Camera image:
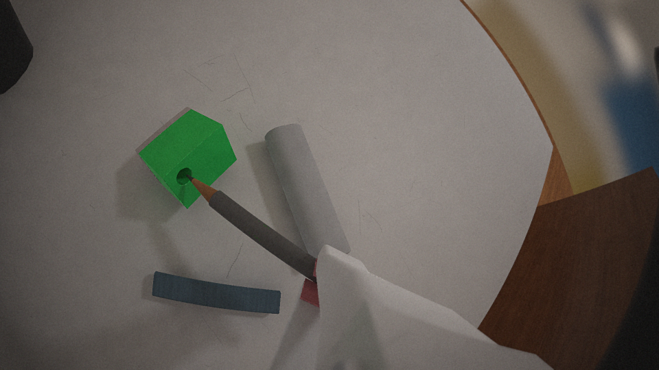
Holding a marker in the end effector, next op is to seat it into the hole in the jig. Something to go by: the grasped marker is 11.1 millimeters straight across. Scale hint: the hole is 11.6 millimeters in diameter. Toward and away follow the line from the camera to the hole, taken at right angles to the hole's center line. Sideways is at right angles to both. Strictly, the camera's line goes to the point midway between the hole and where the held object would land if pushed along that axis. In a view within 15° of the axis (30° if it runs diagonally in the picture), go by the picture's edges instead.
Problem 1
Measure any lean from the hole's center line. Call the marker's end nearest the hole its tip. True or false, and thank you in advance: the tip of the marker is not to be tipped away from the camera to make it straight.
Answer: False
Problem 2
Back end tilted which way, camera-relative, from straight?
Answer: Away from the camera.
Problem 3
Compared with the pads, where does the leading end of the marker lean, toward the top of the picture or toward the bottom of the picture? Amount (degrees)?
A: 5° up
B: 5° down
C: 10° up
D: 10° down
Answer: A
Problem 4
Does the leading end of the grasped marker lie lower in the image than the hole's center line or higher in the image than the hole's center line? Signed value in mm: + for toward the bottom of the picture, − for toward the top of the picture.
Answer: -1.8
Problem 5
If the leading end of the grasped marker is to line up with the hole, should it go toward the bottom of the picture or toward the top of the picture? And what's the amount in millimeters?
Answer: 1.8 mm down
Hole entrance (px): (184, 176)
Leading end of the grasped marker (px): (186, 174)
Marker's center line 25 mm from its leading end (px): (213, 197)
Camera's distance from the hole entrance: 16.6 cm
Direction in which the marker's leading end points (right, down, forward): [-0.84, -0.53, 0.14]
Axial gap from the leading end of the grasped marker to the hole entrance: 1.0 mm
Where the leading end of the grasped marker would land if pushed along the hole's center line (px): (185, 174)
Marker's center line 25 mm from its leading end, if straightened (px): (209, 193)
